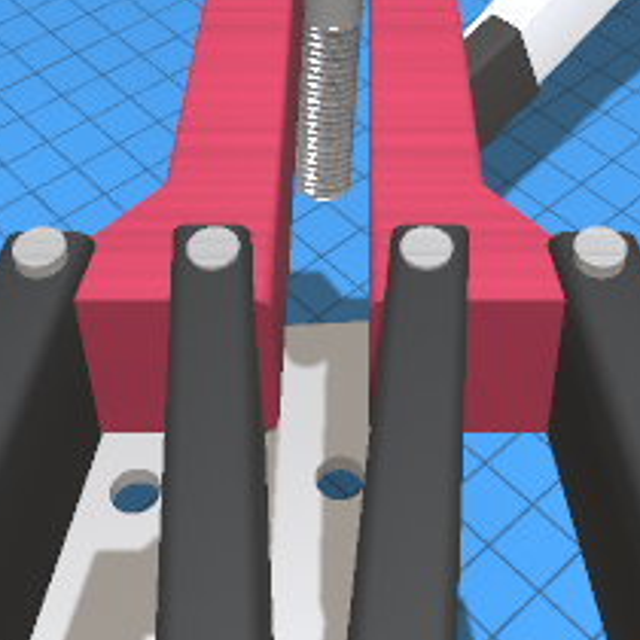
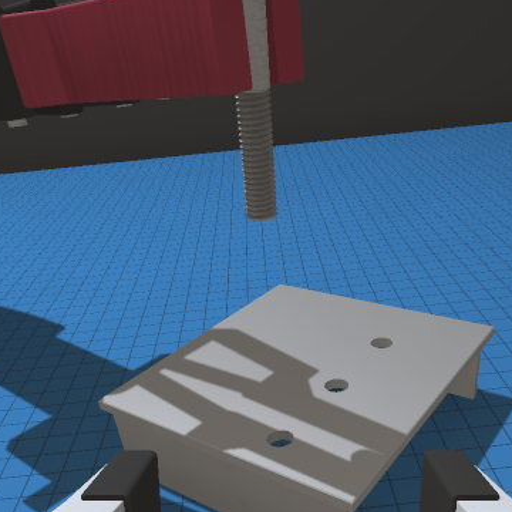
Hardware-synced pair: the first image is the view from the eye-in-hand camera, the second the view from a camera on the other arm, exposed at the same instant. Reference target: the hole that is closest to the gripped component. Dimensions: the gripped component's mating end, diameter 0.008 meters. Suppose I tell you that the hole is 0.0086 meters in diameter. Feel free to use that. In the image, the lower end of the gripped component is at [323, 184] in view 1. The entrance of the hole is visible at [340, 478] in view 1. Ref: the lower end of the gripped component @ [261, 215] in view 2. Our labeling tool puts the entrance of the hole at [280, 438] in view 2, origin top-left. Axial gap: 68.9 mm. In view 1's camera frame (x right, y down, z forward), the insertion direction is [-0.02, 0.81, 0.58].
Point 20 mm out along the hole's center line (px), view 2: [274, 385]
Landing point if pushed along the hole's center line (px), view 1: [324, 478]
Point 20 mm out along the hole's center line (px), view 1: [340, 403]
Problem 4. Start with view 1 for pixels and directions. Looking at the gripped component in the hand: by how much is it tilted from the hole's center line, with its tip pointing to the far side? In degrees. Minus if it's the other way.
-5
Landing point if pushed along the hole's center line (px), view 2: [285, 433]
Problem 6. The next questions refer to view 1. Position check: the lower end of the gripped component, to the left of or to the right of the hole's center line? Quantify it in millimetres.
2.7 mm left
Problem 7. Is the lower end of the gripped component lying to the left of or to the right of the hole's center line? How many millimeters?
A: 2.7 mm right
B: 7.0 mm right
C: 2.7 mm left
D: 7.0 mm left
C
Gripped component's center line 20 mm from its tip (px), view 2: [255, 129]
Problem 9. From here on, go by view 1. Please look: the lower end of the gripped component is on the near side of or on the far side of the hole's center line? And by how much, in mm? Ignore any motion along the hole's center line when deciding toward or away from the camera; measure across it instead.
0.0 mm
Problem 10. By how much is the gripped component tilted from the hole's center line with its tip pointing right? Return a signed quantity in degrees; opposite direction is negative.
-2
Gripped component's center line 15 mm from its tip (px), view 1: [327, 97]
